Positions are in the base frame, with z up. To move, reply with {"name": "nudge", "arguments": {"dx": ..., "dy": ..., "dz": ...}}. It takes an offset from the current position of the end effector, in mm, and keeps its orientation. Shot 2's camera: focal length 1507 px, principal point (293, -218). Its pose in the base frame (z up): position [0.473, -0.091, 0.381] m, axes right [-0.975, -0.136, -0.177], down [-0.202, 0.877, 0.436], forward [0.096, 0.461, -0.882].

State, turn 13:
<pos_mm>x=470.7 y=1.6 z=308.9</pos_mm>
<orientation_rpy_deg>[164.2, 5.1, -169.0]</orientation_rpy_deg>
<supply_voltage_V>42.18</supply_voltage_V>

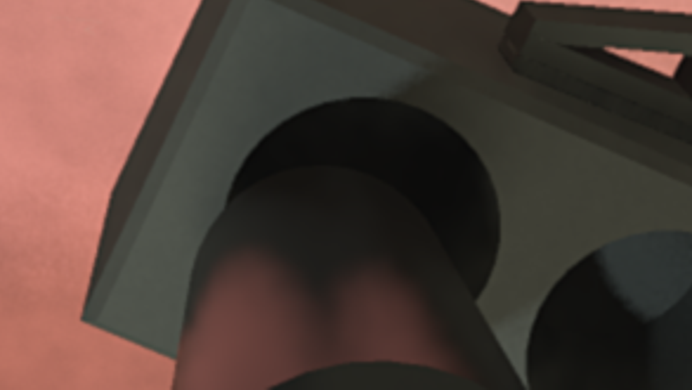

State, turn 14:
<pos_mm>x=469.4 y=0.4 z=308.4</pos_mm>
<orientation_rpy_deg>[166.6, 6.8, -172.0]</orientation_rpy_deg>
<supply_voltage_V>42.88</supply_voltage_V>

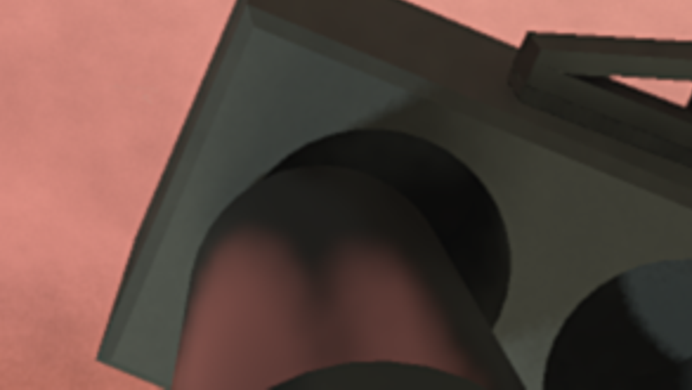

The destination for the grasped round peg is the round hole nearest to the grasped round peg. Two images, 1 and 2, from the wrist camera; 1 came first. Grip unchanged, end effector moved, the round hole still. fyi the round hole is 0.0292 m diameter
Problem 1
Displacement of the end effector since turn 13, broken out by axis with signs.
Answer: x=-1.3 y=-1.2 z=-0.5
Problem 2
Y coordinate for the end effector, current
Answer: 0.4
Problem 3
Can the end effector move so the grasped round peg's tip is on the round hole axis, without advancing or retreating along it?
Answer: {"name": "nudge", "arguments": {"dx": -4.9, "dy": -2.5, "dz": -1.5}}
